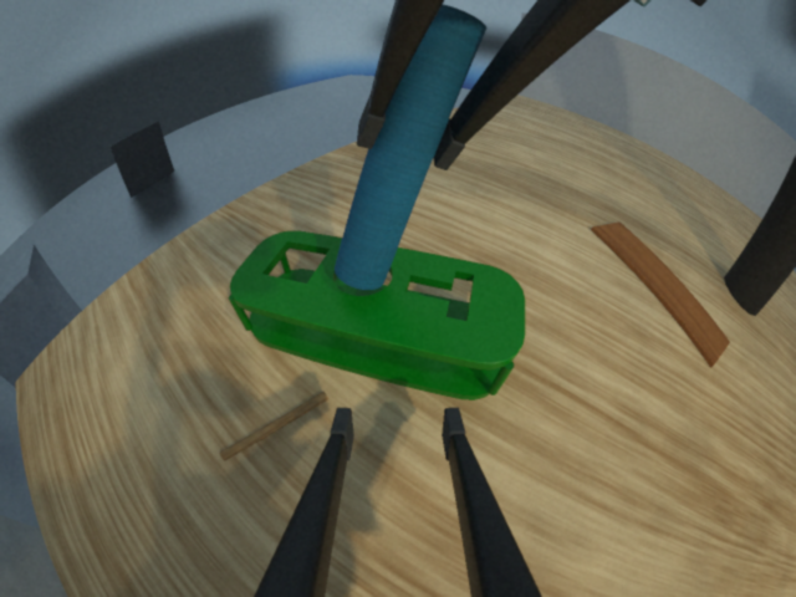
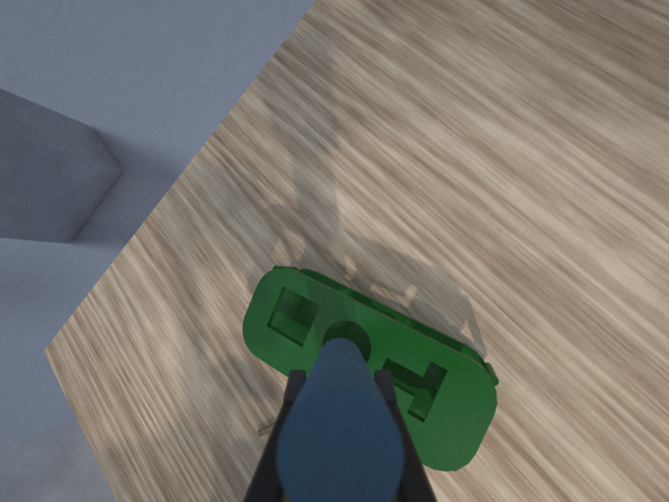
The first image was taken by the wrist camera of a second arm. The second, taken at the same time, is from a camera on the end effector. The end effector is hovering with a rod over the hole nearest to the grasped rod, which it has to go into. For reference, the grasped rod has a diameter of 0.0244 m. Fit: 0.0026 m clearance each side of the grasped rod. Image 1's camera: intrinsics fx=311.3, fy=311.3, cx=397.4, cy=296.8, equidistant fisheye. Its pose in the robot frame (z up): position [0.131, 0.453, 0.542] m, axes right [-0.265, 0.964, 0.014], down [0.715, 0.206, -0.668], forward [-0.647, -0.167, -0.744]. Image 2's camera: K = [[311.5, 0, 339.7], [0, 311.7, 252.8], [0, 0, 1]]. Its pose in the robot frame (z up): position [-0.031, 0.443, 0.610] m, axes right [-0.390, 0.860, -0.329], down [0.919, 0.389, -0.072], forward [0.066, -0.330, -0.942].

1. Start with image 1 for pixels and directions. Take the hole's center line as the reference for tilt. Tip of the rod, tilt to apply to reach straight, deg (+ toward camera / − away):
-7°
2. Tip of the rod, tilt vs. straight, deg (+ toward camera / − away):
7°
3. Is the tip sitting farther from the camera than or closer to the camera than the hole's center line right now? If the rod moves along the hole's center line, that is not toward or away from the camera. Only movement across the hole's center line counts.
Closer
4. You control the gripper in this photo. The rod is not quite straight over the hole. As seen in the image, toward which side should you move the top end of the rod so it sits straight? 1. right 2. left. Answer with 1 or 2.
2
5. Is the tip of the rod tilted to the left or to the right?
The tip is tilted to the left.
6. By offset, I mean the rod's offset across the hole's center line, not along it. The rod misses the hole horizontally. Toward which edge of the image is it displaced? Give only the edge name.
left
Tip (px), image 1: [360, 272]
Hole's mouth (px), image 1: [362, 273]
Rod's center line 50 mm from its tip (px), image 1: [393, 172]
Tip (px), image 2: [340, 360]
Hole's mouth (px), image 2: [346, 346]
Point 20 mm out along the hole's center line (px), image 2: [334, 354]
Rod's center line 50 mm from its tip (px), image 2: [340, 380]
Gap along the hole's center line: 6.9 mm
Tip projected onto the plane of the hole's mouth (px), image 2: [344, 357]
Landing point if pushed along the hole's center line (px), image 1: [361, 283]
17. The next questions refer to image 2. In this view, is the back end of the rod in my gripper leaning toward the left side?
No
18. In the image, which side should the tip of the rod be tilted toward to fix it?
Right
